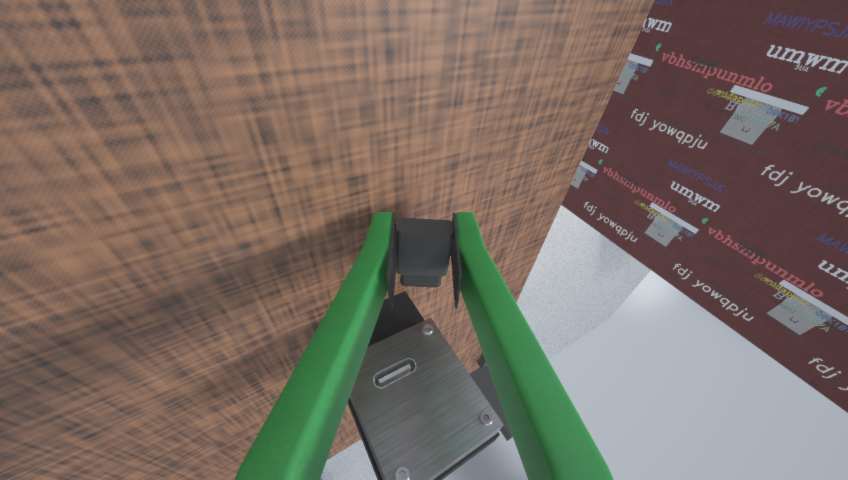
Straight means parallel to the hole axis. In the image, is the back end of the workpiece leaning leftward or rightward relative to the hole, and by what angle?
Leftward, 2°
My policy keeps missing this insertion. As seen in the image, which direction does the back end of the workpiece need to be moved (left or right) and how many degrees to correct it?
Right, 2 degrees
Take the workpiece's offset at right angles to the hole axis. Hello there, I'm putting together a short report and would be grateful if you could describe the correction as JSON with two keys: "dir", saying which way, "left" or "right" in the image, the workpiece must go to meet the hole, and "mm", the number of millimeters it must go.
{"dir": "left", "mm": 6.6}
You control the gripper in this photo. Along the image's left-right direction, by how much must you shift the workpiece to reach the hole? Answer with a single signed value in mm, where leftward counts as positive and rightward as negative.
+6.6 mm
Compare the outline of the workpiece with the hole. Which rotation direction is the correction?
Counterclockwise
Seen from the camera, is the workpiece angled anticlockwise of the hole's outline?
No
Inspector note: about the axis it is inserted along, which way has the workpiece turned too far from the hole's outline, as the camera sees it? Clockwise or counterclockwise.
clockwise
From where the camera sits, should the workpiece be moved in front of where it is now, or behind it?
in front
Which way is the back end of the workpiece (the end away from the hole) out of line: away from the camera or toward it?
Away from the camera
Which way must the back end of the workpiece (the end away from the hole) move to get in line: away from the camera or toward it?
Toward it
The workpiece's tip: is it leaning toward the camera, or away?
toward
